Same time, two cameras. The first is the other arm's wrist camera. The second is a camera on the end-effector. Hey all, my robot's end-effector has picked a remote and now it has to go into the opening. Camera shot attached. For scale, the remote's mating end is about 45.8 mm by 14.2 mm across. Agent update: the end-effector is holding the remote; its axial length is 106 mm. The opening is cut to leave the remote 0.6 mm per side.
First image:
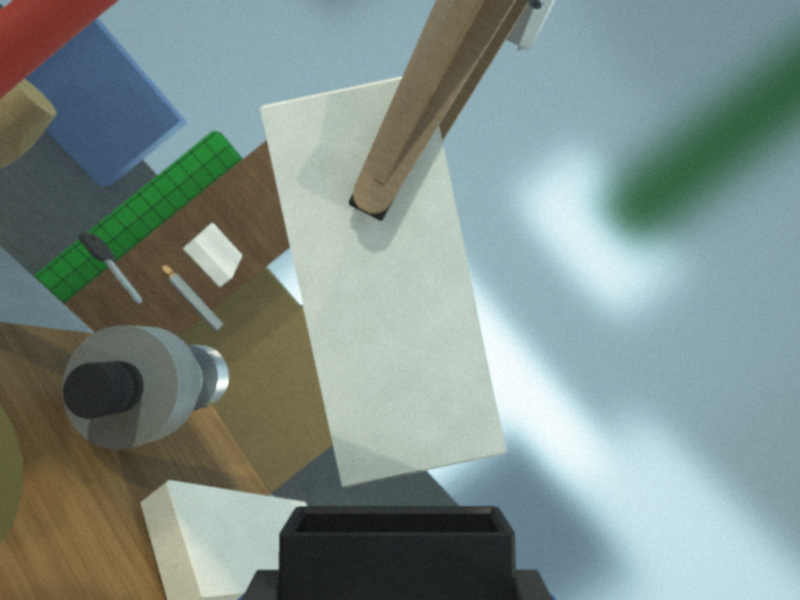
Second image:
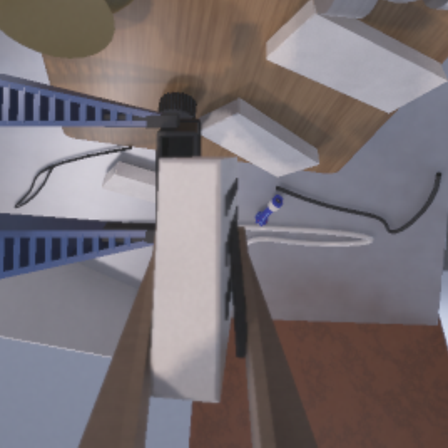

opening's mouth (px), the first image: x=397, y=519
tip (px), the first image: x=423, y=463
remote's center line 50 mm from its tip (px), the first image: x=387, y=291
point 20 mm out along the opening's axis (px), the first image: x=397, y=434
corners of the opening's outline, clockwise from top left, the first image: x=305, y=509, x=488, y=509, x=500, y=530, x=293, y=530
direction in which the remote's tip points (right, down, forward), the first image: [0.21, 0.98, 0.03]
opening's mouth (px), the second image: x=176, y=185
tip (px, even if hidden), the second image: x=222, y=206
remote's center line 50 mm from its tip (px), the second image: x=212, y=225
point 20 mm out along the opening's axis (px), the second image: x=173, y=198
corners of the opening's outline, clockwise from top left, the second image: x=161, y=137, x=192, y=137, x=191, y=234, x=161, y=234
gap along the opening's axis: 8.2 mm
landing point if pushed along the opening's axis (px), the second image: x=222, y=201
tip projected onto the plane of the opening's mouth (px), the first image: x=423, y=492
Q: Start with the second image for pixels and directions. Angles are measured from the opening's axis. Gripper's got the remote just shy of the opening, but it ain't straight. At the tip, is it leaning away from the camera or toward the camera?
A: Away
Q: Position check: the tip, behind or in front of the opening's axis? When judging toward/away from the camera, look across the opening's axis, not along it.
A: behind
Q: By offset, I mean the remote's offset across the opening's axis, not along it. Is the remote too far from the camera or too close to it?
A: Too far from the camera, by 6.4 mm.
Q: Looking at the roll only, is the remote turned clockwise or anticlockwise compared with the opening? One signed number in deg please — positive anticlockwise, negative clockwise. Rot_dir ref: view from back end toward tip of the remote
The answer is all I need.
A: 0
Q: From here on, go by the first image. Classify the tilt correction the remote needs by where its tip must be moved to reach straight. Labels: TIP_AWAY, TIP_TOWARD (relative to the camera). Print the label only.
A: TIP_TOWARD
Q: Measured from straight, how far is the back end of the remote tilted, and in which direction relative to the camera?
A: 7°, toward the camera
